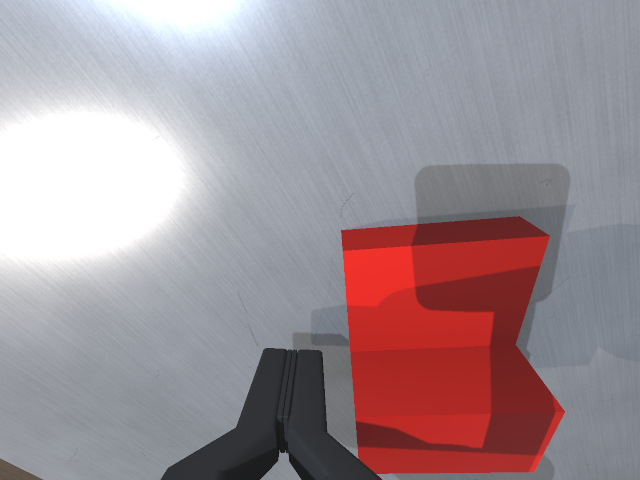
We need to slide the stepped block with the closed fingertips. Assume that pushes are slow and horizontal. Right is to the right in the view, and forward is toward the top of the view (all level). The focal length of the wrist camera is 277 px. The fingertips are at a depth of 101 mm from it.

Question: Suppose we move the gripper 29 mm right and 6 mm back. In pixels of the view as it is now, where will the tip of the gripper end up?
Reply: (371, 380)

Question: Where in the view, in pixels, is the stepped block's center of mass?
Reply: (430, 359)

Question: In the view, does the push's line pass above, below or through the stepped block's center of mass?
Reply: Below it

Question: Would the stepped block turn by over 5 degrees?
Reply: Yes.
